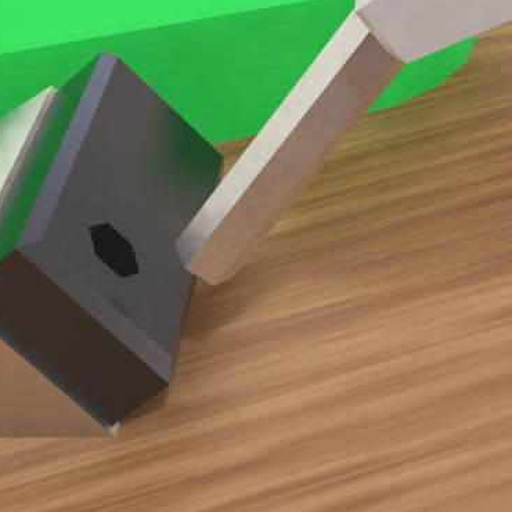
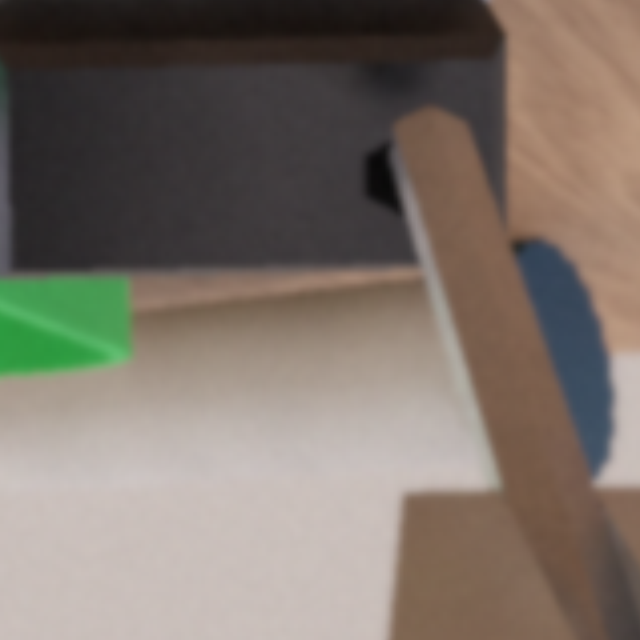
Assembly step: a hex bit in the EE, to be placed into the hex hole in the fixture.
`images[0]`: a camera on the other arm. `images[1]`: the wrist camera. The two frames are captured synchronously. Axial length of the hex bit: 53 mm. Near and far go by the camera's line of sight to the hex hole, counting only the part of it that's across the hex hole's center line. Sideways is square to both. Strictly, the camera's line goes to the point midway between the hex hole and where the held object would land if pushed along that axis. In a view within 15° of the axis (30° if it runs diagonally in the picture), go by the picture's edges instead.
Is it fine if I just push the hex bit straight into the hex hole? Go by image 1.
Not yet. Tilt the hex bit's back end 12 deg toward the bottom of the picture and 4 deg away from the viewer, pivoting on its tip. Shift the hex bit 6 mm toward the top of the picture and 1 mm toward the viewer. Then guide it straight in.
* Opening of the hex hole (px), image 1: (114, 250)
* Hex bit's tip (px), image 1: (201, 263)
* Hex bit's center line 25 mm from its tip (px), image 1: (346, 78)
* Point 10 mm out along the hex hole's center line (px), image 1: (184, 194)
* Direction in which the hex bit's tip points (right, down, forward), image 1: [-0.51, 0.68, 0.52]
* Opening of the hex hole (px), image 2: (400, 175)
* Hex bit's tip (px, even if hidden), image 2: (427, 137)
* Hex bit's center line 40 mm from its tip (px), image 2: (578, 606)
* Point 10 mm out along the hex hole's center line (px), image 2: (428, 241)
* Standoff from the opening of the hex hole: 6 mm
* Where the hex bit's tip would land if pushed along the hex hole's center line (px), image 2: (410, 100)
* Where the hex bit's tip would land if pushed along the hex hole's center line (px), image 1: (158, 295)

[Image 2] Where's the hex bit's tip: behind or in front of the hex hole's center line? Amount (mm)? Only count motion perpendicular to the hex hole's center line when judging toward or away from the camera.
In front, 6 mm

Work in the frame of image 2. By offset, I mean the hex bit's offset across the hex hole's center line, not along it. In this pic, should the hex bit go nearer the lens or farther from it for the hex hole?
Farther
